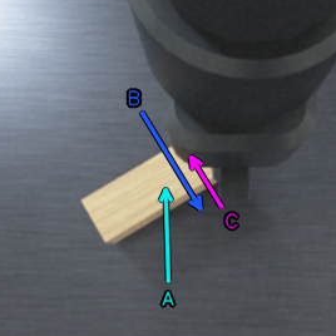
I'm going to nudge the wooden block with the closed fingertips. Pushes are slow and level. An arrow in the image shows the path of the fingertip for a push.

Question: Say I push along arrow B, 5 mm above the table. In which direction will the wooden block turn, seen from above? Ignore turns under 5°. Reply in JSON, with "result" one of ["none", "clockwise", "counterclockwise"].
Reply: {"result": "clockwise"}
